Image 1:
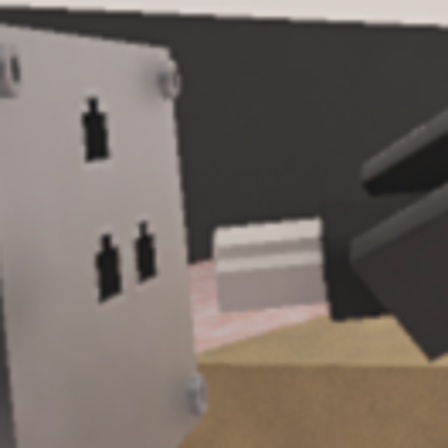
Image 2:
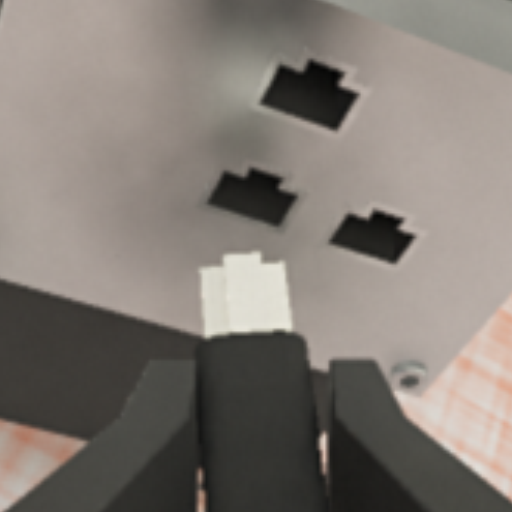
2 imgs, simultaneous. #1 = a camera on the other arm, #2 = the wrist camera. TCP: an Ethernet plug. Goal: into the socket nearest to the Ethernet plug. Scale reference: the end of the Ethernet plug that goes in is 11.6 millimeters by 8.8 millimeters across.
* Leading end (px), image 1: (219, 272)
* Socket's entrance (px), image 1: (108, 273)
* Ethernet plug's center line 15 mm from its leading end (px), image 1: (325, 261)
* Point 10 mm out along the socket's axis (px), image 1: (177, 267)
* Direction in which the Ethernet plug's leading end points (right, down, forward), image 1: [-0.99, 0.10, -0.03]
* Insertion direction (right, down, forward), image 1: [-0.99, 0.09, 0.06]
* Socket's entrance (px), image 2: (252, 199)
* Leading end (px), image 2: (242, 280)
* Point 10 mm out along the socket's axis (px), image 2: (251, 246)
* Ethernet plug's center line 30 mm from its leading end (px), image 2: (259, 455)
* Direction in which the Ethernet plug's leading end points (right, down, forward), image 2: [-0.07, -0.83, 0.55]
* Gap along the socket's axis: 16 mm
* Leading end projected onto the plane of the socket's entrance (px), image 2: (243, 202)
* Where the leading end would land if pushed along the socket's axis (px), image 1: (107, 282)
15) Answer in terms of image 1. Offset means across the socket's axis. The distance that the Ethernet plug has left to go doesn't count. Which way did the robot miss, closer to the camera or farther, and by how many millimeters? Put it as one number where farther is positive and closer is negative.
-1 mm
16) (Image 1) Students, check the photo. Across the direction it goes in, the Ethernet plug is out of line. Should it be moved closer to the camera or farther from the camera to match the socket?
Farther
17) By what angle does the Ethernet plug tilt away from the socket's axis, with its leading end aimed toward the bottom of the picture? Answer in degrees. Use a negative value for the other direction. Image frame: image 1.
1
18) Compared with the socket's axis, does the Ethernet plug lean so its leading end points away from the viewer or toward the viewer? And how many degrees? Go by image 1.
Toward, 5°
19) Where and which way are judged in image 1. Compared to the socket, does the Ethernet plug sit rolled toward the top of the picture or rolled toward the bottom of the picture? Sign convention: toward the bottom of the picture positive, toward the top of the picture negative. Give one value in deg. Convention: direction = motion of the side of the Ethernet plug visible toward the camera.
24
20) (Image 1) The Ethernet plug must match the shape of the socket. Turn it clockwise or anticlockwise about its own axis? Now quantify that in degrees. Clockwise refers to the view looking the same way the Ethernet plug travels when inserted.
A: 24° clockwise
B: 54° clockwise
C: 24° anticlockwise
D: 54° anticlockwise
A
